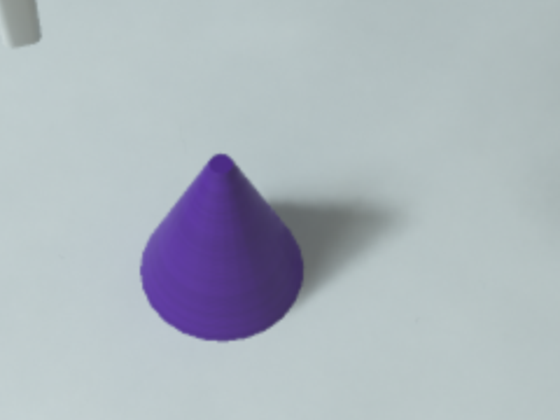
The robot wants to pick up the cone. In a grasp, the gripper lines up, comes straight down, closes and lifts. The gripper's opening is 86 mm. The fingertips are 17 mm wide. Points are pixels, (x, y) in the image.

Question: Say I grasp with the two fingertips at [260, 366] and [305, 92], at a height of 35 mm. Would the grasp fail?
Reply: Yes
